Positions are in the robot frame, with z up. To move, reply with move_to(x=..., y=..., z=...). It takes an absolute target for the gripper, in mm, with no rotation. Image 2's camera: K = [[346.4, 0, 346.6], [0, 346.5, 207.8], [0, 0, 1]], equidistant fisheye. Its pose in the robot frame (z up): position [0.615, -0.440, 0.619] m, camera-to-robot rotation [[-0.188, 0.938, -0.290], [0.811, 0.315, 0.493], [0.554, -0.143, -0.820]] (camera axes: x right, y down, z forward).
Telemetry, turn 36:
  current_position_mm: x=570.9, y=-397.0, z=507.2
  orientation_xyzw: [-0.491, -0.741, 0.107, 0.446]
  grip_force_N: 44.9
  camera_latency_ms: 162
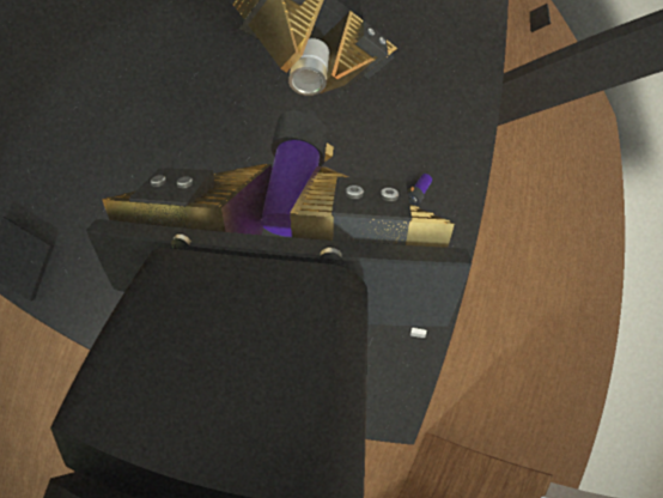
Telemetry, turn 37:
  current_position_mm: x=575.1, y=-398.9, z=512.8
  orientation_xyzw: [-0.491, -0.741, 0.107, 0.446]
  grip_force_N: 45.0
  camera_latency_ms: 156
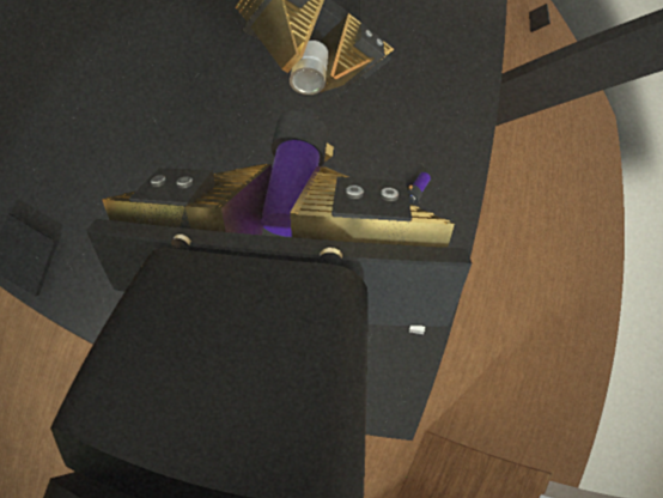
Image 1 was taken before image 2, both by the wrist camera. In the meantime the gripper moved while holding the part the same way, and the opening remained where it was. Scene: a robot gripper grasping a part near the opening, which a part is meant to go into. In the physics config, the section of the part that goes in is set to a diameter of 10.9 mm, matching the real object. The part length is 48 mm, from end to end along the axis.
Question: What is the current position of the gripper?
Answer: x=575.1, y=-398.9, z=512.8
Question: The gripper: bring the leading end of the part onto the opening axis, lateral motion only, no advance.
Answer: move_to(x=575.7, y=-399.2, z=510.7)
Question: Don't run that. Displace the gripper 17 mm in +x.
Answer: move_to(x=592.1, y=-398.9, z=512.8)
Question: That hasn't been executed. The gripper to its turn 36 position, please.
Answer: move_to(x=570.9, y=-397.0, z=507.2)
